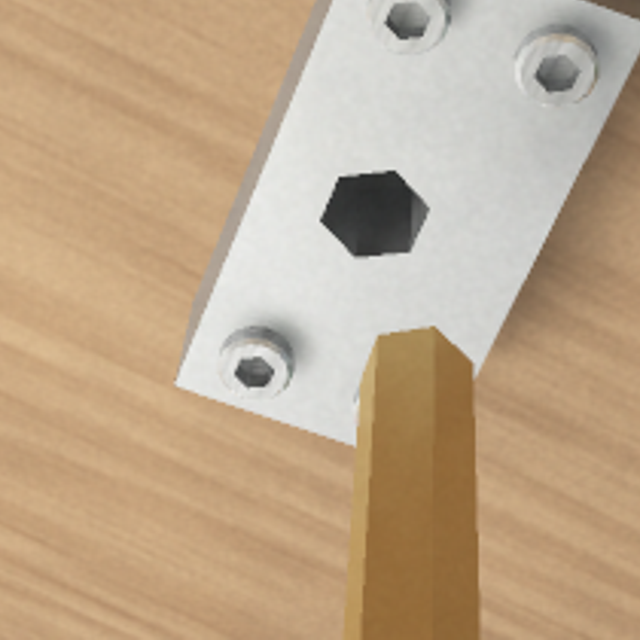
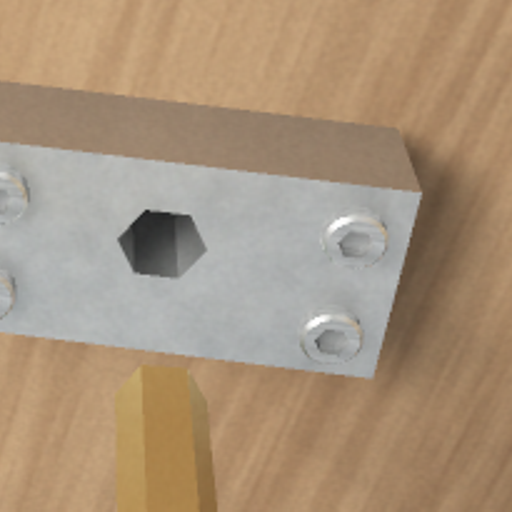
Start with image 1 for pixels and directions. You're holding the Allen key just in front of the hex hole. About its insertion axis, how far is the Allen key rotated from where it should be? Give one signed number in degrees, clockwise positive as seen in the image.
-4°
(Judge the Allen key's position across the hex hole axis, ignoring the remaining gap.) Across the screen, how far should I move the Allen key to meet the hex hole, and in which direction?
4 mm to the left
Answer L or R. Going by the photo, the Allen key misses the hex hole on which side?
R
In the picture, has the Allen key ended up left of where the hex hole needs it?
No
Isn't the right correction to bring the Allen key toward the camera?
Yes
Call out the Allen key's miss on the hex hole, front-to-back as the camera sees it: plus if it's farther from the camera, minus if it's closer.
+1 mm
